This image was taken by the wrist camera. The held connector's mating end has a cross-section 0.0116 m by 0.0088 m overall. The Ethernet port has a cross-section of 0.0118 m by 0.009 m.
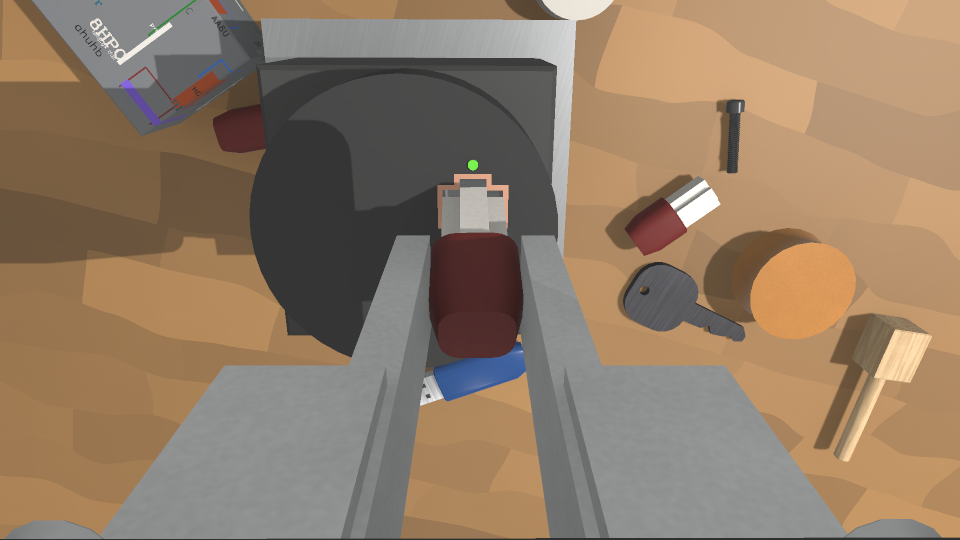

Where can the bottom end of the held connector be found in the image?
[473, 210]
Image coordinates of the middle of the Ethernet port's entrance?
[472, 207]
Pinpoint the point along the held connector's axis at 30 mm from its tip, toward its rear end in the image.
[476, 321]
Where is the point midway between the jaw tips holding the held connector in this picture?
[475, 277]
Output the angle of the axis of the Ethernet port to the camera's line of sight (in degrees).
15°
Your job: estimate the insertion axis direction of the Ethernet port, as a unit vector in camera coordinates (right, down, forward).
[-0.02, -0.36, 0.93]
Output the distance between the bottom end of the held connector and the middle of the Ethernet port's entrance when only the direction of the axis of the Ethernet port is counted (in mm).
2.5 mm
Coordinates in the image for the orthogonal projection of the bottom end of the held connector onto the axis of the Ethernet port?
[473, 210]
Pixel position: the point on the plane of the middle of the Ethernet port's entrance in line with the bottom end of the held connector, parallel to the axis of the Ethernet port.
[472, 207]
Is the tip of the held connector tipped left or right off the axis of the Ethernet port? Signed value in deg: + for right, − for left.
0
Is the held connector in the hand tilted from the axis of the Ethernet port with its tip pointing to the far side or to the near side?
near side
